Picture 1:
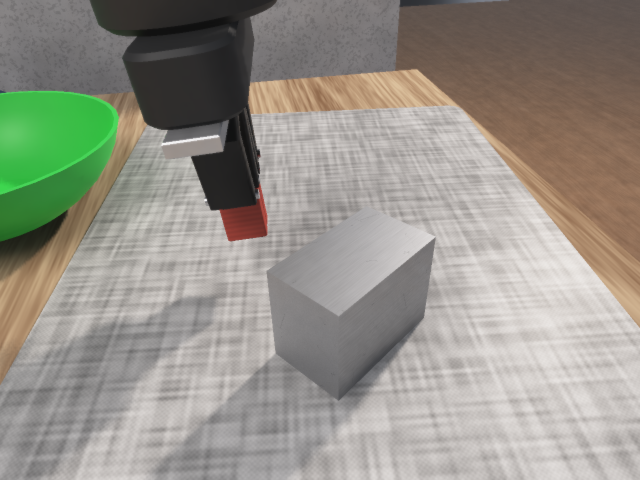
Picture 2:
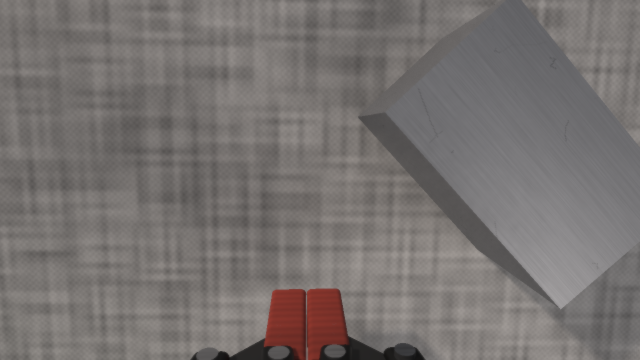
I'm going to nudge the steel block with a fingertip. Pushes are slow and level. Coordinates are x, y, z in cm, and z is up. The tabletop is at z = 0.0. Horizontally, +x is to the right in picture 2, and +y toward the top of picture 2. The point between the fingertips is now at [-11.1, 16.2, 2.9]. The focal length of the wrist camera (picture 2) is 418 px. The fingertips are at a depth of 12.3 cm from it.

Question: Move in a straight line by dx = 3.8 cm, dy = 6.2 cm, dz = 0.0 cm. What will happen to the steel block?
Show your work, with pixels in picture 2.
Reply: The push goes from [306, 320] to [443, 106].
In picture 2, it goes mostly up.
The center of mass is at [491, 152]. Projected to the push's height, it's at [497, 153].
The push's line passes left of the center of mass.
Pushing up, left of the center of mass, turns it clockwise.
Answer: It slides, and turns clockwise by about 40° (seen from above).
